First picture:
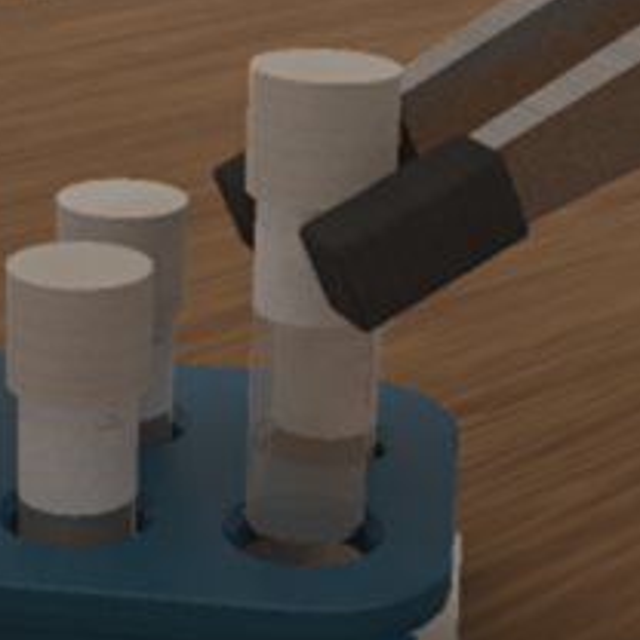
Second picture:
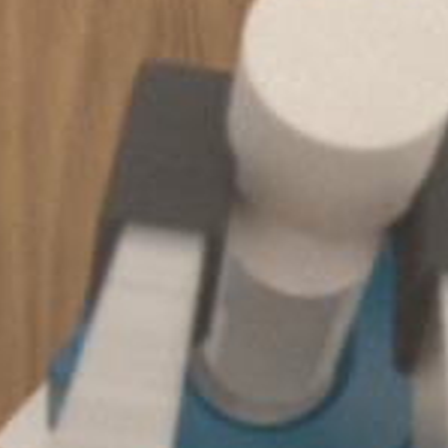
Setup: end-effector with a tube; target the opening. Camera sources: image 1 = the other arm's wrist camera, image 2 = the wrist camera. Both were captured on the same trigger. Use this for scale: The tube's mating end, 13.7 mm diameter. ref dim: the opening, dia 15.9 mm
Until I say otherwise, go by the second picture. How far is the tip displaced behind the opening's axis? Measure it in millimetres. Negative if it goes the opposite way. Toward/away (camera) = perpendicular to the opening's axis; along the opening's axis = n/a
-0.2
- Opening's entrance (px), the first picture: (303, 528)
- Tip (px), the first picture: (303, 521)
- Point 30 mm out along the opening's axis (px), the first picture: (315, 284)
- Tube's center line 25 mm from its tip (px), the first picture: (313, 320)
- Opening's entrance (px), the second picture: (264, 341)
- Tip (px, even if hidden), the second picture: (270, 342)
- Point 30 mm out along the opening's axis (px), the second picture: (303, 204)
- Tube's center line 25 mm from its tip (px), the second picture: (302, 231)
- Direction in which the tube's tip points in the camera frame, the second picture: [-0.17, 0.56, 0.81]
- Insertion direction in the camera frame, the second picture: [-0.17, 0.56, 0.81]
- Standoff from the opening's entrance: 0.6 mm
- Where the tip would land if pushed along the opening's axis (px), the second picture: (269, 345)
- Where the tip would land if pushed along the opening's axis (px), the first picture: (303, 525)
